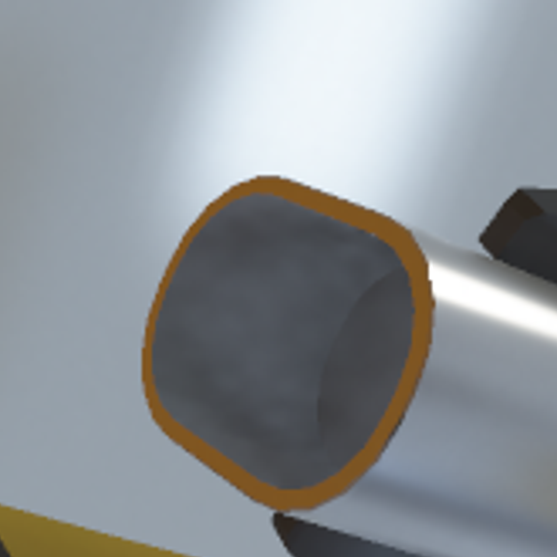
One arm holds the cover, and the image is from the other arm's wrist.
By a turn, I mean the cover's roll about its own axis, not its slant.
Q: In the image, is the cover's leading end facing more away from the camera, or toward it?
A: toward
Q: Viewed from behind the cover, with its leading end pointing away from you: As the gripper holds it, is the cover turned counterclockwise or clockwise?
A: clockwise
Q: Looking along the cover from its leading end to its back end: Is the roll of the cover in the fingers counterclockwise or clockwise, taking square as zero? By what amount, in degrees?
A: counterclockwise, 17°
